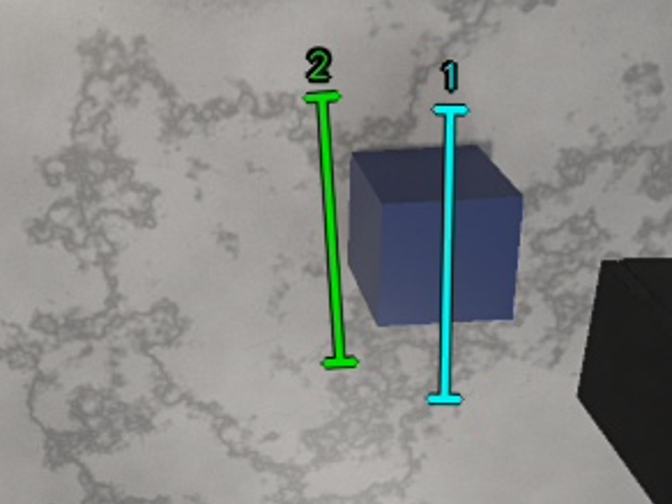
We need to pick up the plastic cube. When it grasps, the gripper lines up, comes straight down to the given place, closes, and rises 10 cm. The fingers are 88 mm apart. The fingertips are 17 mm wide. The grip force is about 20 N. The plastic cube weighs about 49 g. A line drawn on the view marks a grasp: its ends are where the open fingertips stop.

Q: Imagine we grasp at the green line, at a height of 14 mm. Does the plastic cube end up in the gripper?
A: No.
